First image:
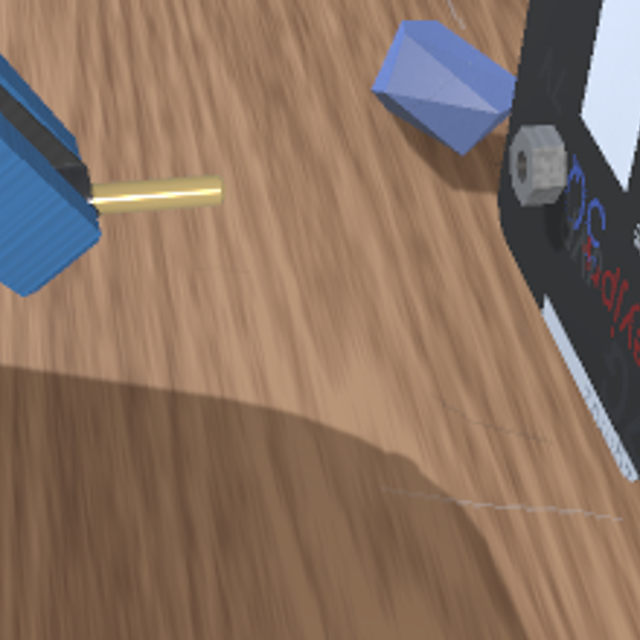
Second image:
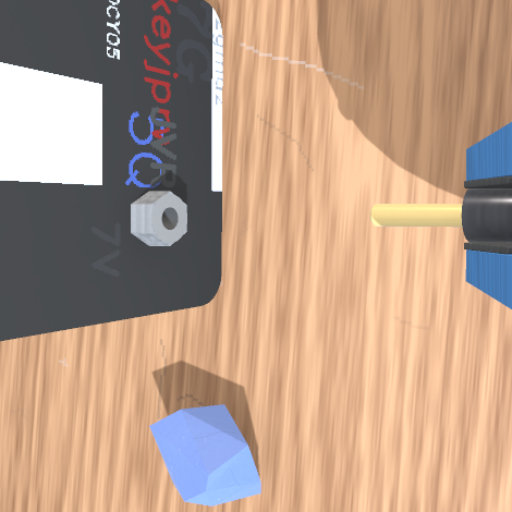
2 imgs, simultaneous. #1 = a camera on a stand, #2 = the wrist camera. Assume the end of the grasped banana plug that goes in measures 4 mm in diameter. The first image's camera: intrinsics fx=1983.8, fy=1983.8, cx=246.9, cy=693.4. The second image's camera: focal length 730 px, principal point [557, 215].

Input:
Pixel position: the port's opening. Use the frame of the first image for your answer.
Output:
[522, 166]

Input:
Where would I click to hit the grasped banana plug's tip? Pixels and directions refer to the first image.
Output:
[223, 189]

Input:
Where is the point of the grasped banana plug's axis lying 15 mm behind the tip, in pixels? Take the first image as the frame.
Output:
[111, 198]

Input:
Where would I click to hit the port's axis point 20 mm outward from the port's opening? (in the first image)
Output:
[380, 177]

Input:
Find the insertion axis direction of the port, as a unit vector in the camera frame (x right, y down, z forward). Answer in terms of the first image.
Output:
[0.98, -0.12, 0.18]

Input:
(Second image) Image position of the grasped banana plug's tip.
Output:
[373, 214]

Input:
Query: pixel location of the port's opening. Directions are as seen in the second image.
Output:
[169, 218]

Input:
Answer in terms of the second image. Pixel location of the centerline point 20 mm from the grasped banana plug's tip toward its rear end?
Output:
[481, 215]

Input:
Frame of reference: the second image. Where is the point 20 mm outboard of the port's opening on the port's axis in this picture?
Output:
[264, 219]

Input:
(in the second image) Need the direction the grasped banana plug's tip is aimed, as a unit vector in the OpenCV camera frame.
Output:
[-0.98, 0.00, 0.21]

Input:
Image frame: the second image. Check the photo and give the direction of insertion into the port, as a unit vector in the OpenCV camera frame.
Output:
[-0.98, 0.00, 0.21]

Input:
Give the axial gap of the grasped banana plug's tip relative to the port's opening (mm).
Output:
41.9 mm

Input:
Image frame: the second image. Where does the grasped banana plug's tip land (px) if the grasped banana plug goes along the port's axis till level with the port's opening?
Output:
[167, 214]

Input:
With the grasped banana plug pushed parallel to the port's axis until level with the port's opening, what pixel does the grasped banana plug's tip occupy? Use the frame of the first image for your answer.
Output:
[524, 165]

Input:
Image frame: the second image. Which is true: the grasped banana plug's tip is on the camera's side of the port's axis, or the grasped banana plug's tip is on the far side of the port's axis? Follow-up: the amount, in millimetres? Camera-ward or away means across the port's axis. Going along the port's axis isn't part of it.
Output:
Camera's side, 0.7 mm
